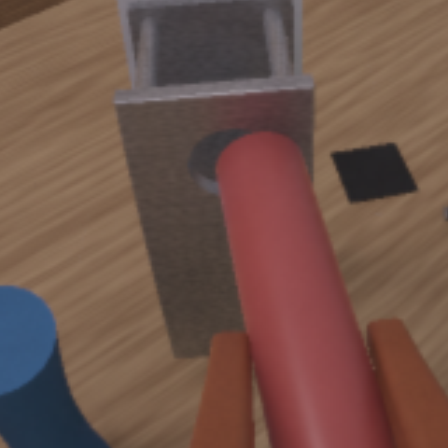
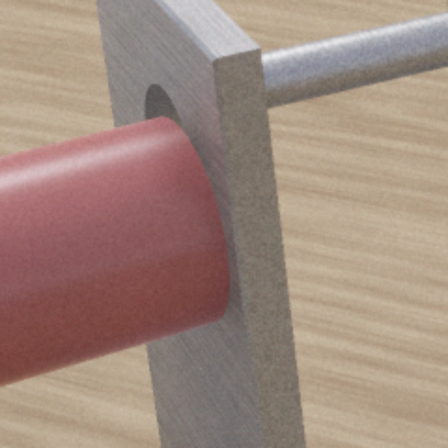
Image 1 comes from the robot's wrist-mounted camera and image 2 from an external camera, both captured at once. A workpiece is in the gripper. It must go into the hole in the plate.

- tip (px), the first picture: (259, 166)
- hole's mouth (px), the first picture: (233, 163)
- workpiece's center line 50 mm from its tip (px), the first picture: (307, 349)
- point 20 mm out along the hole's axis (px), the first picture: (238, 229)
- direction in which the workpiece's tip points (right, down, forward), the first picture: [-0.19, -0.57, 0.80]
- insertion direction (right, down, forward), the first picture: [-0.11, -0.59, 0.80]
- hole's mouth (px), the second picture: (177, 187)
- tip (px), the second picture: (186, 220)
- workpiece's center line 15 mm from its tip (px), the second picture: (29, 263)
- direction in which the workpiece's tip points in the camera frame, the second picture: [0.85, -0.23, 0.48]
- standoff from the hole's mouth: 1 mm
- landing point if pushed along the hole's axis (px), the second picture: (196, 217)
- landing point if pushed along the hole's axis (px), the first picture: (259, 163)

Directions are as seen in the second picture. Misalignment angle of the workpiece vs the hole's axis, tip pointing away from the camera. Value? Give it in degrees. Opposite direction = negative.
5

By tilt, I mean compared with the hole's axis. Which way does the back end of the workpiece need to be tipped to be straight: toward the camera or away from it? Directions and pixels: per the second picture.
The back end needs to be tipped away from the camera.

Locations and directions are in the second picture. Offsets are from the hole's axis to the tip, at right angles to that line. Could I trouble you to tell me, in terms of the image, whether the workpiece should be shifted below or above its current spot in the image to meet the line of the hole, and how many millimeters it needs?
Above, 3 mm

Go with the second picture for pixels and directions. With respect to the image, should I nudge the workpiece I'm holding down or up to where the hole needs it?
up

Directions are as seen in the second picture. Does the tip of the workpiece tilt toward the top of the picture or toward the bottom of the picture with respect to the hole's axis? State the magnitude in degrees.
up, 1°

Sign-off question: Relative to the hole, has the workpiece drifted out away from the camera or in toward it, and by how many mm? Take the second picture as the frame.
In toward the camera, 5 mm
